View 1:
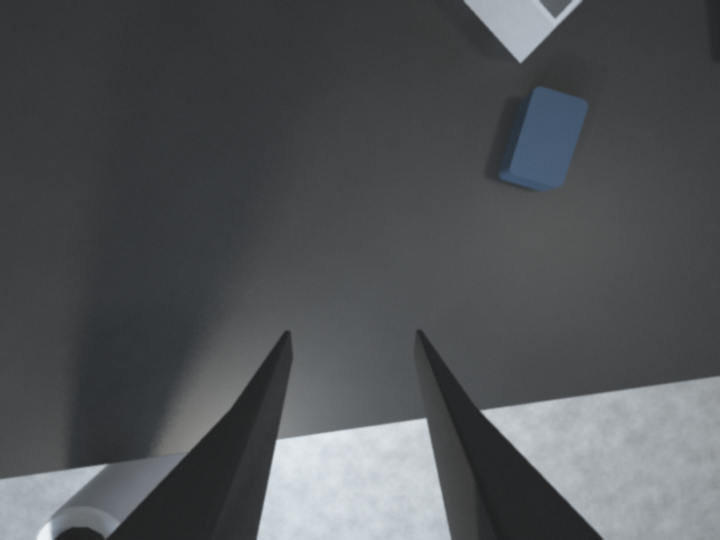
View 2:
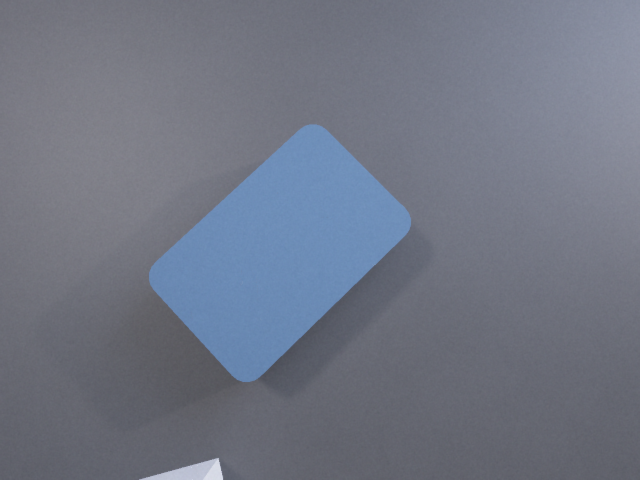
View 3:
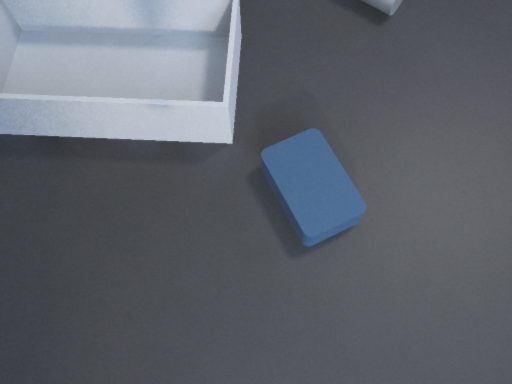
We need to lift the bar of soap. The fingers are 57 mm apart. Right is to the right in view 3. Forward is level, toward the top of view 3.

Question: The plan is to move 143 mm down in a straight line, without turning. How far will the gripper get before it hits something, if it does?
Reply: All the way
